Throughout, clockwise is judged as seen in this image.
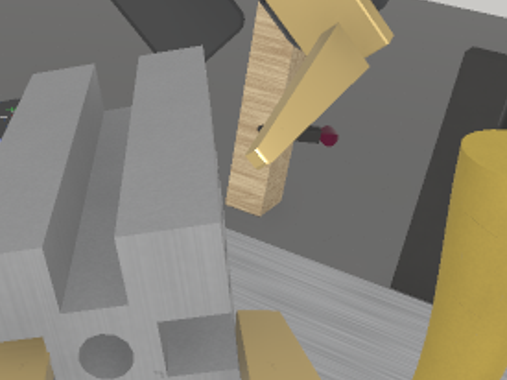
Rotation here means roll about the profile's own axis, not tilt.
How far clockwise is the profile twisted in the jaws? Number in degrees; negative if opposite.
-10
